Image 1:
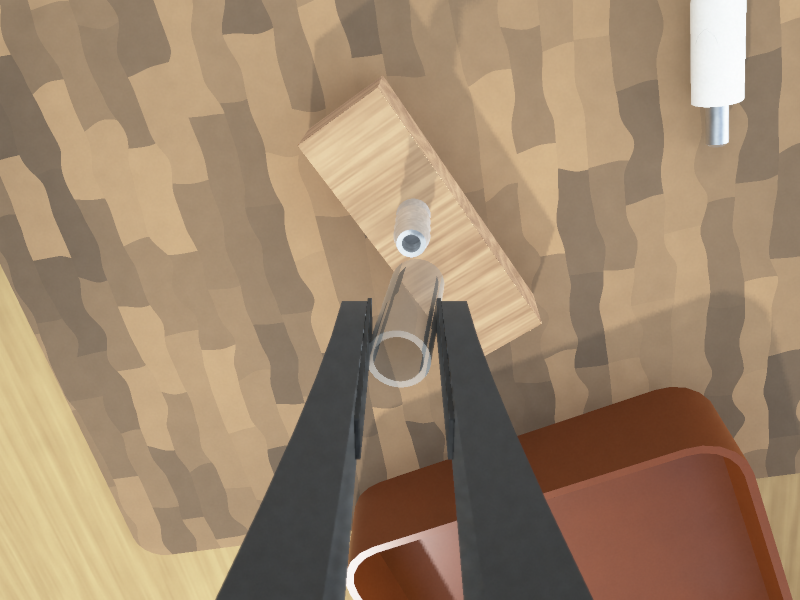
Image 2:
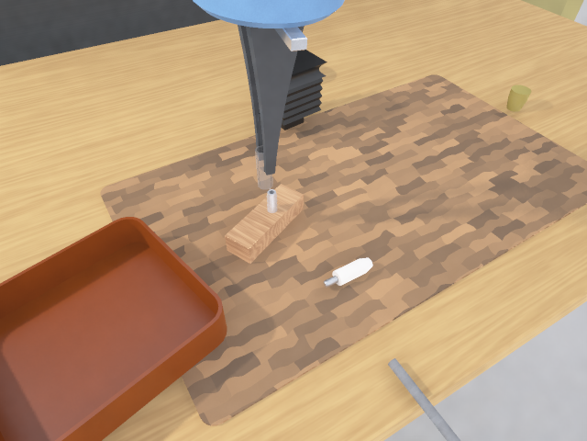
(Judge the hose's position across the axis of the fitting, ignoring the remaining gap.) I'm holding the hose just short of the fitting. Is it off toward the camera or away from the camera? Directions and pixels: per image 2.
It's off toward the camera.
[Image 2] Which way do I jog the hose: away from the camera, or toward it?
away
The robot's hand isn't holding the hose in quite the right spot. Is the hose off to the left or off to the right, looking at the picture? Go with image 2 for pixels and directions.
It's off to the left.
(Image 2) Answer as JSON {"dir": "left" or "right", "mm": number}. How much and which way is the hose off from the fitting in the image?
{"dir": "left", "mm": 4.5}
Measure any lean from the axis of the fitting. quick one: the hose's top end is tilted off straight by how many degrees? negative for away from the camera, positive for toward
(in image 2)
-4.8°
